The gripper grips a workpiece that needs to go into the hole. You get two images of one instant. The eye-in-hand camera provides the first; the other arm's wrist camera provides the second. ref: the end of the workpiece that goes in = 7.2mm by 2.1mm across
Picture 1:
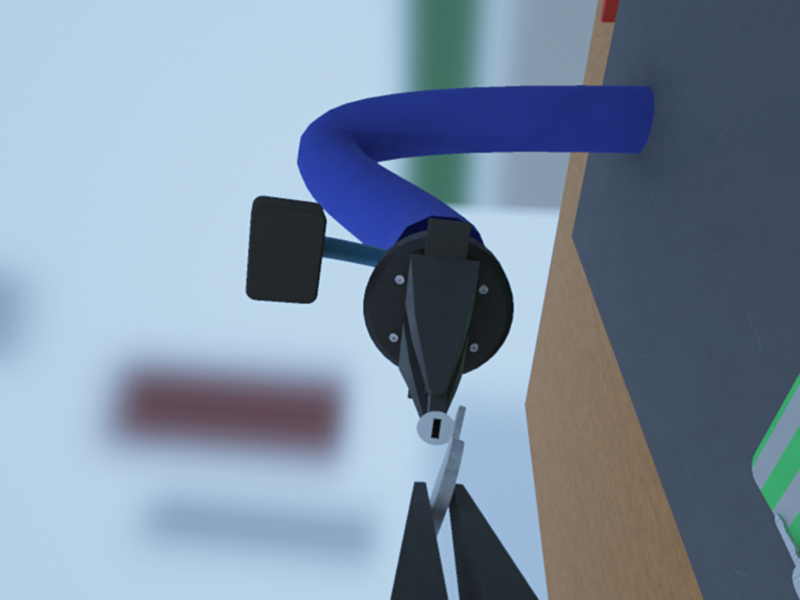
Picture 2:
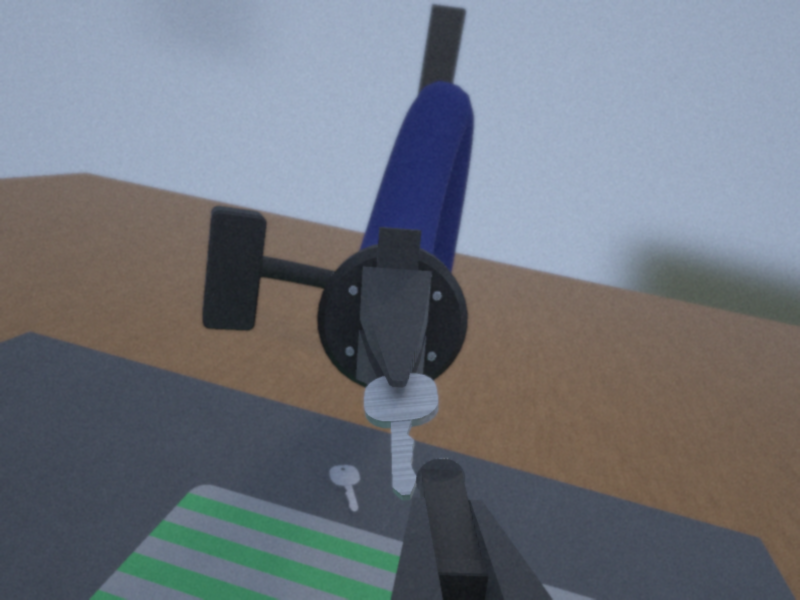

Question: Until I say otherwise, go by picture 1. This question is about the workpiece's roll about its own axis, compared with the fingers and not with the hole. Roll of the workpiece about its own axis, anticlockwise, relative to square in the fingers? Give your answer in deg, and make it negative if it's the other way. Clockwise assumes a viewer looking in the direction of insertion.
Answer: -10
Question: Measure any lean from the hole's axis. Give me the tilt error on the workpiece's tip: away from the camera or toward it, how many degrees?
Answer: Away from the camera, 2°
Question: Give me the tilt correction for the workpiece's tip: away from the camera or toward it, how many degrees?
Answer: Toward the camera, 2°
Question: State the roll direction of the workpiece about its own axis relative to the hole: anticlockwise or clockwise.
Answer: clockwise
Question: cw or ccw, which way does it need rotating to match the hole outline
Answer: ccw
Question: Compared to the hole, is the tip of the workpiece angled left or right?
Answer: Right.
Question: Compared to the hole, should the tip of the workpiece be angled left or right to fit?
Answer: Left.
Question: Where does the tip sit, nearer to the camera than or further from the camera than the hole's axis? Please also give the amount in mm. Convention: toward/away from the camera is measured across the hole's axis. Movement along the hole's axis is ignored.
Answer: nearer, 7 mm
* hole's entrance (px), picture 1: (436, 428)
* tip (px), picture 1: (460, 410)
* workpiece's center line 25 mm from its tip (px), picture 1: (450, 454)
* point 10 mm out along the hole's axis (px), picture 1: (435, 446)
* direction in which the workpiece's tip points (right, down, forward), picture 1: [0.22, -0.28, 0.93]
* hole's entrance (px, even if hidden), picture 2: (440, 479)
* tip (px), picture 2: (406, 497)
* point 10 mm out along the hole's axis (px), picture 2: (436, 456)
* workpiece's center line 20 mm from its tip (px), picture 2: (403, 444)
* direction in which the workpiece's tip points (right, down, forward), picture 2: [0.04, 0.46, -0.89]
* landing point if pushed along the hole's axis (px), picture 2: (406, 499)
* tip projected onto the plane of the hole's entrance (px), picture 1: (460, 409)
